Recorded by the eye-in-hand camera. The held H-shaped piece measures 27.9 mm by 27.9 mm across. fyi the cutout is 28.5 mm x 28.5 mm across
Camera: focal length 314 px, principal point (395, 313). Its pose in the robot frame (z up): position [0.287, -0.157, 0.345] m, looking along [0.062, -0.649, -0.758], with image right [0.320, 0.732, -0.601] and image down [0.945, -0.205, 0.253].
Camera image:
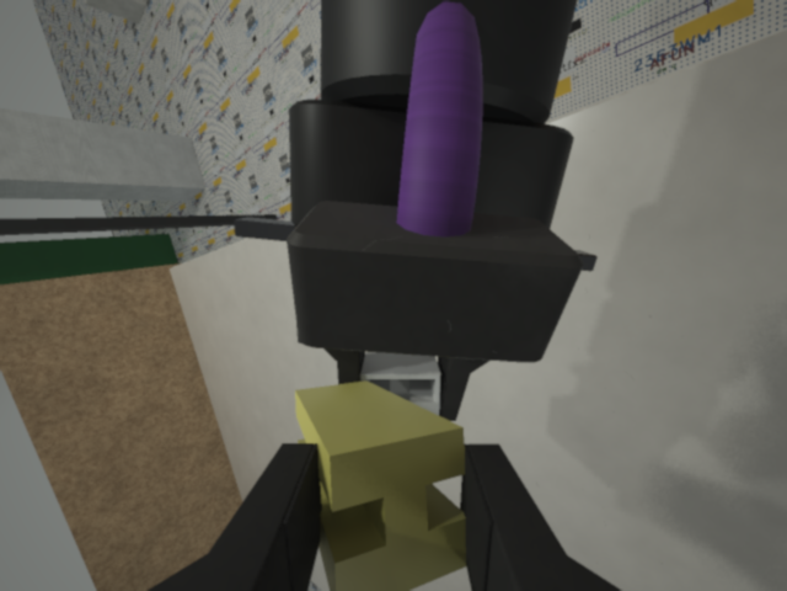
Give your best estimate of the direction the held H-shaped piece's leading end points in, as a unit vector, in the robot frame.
[-0.02, -0.89, -0.45]
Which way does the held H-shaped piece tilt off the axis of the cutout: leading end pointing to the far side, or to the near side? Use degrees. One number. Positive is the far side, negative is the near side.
21
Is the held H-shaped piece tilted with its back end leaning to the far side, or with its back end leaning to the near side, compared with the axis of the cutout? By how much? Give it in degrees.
Near side, 21°
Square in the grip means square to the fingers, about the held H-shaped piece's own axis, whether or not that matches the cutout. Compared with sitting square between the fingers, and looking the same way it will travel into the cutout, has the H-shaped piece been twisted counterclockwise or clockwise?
counterclockwise
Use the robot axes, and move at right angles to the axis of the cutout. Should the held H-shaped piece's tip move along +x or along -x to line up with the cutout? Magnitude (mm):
+x, 9.5 mm
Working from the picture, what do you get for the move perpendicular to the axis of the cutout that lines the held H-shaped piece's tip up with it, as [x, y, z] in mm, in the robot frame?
[9.5, 18.3, -15.2]
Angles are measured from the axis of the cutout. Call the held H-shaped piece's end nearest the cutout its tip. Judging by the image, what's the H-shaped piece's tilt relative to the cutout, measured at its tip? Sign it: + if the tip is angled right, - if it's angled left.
-20°
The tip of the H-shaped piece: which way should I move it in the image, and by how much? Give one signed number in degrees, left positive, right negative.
-20°
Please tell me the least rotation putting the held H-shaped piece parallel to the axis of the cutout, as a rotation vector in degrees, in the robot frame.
[27, 4, -8]
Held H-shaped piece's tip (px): (334, 421)
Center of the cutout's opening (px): (400, 410)
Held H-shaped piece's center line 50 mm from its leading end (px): (377, 476)
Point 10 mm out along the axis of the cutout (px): (400, 424)
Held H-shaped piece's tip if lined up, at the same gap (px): (400, 425)
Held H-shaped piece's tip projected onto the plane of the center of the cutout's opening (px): (339, 407)
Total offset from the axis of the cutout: 25.6 mm
